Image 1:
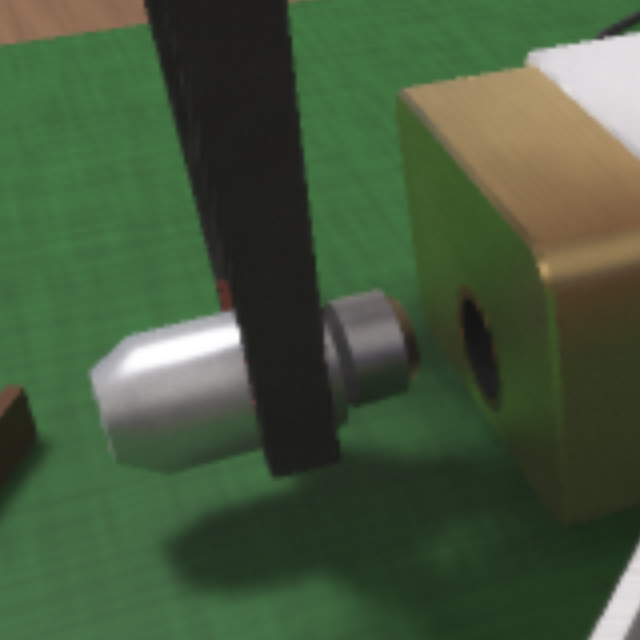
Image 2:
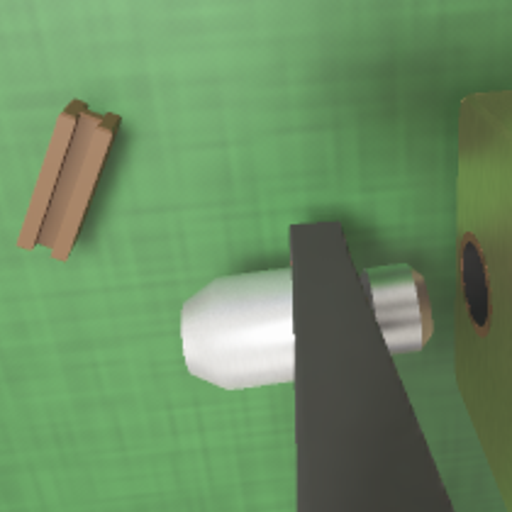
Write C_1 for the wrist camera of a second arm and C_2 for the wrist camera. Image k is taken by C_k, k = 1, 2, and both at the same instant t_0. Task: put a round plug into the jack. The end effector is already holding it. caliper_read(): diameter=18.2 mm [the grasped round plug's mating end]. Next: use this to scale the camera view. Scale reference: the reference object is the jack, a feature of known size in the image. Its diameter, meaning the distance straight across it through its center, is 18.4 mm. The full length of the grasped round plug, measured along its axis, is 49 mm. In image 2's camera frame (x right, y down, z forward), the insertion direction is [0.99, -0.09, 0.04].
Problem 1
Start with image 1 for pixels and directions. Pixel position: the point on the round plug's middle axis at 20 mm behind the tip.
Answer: [289, 368]
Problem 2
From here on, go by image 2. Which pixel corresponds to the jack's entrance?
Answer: [474, 283]
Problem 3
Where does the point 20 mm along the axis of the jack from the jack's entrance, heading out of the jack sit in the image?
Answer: [383, 293]
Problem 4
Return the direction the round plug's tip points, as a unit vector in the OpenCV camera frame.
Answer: [0.99, -0.13, 0.03]
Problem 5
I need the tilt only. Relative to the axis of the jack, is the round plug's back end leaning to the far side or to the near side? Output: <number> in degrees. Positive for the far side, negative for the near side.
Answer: 1
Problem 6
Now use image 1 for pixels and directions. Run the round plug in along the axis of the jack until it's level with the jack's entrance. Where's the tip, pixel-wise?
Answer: [476, 320]
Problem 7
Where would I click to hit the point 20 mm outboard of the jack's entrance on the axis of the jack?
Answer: [366, 377]
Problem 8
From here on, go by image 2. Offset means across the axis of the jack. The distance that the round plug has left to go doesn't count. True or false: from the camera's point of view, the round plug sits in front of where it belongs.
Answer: True
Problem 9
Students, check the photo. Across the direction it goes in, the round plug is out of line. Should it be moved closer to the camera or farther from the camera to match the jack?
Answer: Farther
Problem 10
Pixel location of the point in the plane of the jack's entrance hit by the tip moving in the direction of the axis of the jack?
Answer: [482, 298]
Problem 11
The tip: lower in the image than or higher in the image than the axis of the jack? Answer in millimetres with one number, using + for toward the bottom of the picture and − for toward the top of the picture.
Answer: 3
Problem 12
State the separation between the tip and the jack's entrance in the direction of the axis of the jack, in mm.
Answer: 12
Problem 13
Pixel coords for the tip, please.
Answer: [425, 304]
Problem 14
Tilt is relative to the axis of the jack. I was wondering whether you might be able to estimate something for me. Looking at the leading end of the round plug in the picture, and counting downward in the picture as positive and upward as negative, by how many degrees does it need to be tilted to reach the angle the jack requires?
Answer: +2°
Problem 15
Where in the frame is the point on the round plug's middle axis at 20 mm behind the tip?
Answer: [329, 317]
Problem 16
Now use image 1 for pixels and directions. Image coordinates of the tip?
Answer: [407, 337]
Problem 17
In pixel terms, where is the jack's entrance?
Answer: [479, 348]
